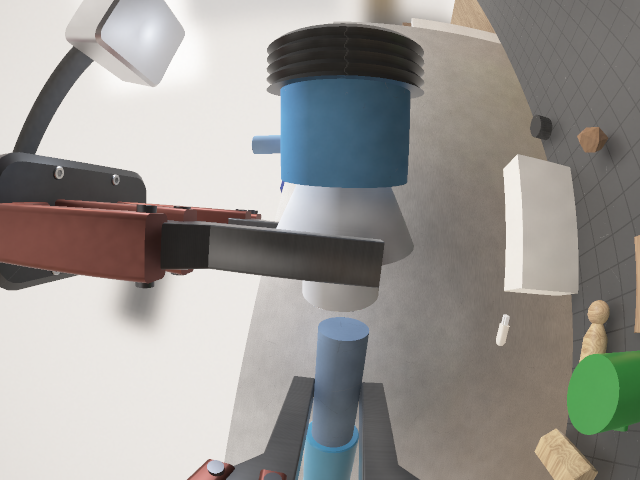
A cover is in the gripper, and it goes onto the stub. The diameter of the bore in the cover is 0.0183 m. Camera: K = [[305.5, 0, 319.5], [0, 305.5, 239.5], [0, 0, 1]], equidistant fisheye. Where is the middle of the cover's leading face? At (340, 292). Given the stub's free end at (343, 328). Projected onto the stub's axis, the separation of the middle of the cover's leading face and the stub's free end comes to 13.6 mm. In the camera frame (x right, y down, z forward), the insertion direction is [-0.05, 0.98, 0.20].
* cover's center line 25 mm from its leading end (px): (343, 219)
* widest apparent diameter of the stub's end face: 51 px
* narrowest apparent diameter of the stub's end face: 23 px
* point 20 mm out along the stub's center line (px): (348, 274)
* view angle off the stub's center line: 62.3 degrees
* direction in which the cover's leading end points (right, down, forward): [-0.01, 0.95, 0.32]
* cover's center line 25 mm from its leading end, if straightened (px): (346, 217)
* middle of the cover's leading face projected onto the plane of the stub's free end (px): (337, 328)
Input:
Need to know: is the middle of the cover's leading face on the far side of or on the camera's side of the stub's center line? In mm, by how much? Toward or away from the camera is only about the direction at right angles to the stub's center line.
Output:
1 mm to the camera's side
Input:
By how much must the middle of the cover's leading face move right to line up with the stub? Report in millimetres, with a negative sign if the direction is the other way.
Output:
2
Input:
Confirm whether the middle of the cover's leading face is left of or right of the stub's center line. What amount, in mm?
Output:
2 mm left
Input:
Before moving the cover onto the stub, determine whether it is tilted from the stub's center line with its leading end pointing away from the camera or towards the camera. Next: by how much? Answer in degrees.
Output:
7.5 degrees away
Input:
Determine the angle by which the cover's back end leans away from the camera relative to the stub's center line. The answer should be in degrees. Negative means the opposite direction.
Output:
-7.5
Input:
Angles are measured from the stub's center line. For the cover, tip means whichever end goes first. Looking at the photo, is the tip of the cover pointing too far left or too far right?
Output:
It's pointing too far right.
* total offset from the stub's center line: 2 mm
